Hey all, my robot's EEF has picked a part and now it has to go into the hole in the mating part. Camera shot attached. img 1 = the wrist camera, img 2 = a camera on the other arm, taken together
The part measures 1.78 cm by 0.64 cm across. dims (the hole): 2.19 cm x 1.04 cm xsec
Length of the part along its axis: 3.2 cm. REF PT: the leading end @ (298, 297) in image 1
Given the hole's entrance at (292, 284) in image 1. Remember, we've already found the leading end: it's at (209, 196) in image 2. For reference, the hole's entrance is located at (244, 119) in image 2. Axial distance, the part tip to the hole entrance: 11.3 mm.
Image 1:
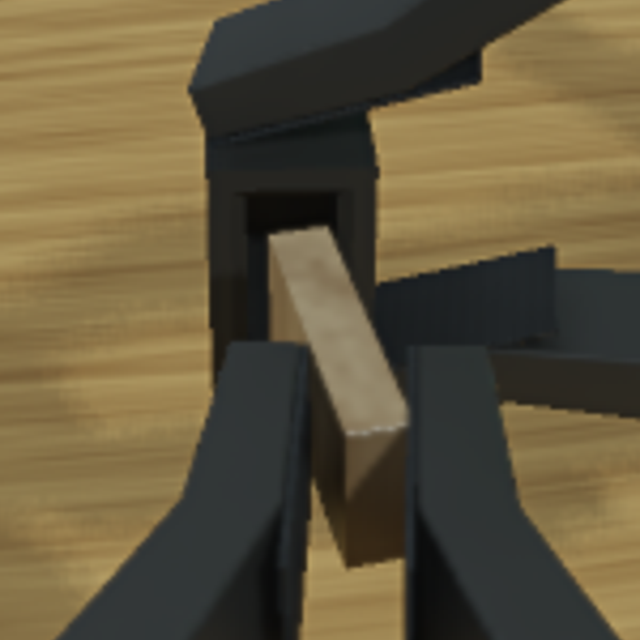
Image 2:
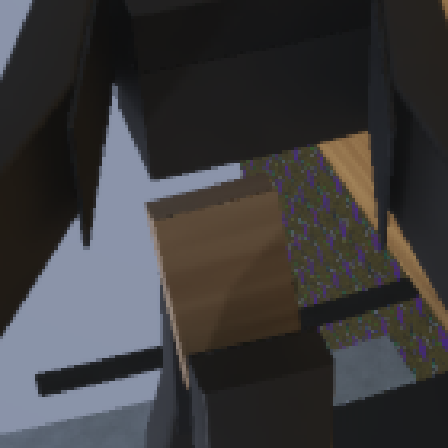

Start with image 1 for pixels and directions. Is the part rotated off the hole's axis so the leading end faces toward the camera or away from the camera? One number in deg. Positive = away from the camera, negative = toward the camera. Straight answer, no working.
-3
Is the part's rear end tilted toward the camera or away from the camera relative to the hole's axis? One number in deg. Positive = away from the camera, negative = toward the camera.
3
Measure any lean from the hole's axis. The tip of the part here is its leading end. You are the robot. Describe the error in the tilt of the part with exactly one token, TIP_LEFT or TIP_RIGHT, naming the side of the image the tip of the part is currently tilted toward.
TIP_LEFT
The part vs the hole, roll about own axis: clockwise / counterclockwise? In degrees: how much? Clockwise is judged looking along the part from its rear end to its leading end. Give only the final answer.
counterclockwise, 1°
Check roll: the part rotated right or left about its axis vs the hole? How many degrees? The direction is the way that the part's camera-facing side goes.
left, 1°
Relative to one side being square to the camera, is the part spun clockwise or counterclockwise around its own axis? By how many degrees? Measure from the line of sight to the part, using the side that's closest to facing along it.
clockwise, 16°
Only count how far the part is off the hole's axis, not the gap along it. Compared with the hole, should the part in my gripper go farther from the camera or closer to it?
It should go farther from the camera.
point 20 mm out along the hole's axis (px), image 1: (301, 388)
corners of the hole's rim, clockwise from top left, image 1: (246, 204), (338, 202), (335, 358), (248, 360)
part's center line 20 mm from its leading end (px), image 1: (344, 415)
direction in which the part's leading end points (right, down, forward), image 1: [-0.30, -0.50, 0.81]
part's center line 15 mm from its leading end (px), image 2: (227, 285)
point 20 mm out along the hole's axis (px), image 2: (253, 234)
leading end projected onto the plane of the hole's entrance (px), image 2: (203, 129)
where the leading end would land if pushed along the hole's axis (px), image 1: (293, 241)
